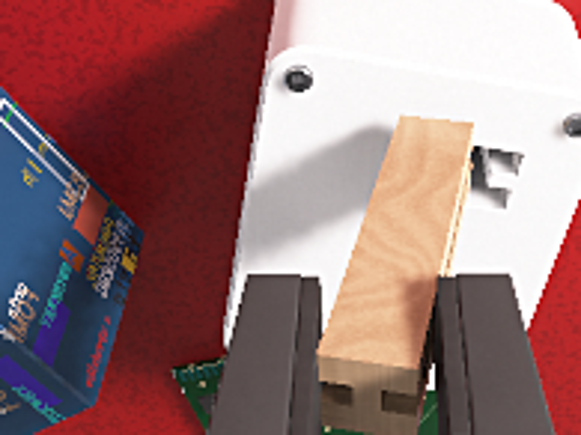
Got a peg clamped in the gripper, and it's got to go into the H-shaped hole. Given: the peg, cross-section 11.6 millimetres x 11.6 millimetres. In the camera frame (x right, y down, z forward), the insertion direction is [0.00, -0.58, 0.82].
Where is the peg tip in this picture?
(435, 150)

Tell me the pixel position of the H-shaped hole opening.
(478, 177)

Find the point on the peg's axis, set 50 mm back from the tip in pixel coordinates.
(372, 378)

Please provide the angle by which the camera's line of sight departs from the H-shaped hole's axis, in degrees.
37°

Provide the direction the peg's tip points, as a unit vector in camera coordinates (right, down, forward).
[0.20, -0.54, 0.82]

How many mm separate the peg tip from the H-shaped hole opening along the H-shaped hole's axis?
4 mm

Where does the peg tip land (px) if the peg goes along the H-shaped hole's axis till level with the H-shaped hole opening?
(434, 135)

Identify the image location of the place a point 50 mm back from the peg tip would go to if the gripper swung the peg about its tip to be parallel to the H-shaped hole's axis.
(458, 395)

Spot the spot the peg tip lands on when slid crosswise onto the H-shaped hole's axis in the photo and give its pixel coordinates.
(480, 192)

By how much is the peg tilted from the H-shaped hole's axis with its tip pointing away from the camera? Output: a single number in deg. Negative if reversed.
4

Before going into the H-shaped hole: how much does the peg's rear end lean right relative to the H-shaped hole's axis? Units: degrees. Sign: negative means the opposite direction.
-11

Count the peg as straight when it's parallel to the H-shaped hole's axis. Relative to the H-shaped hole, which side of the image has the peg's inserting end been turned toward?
Right

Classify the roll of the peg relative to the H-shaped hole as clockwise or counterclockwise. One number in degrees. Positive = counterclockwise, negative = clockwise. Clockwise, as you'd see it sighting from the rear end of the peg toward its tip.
12

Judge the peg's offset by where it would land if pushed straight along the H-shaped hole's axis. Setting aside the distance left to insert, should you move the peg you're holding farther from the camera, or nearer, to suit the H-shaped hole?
Farther

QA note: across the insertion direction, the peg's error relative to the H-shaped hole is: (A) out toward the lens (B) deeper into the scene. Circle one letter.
A
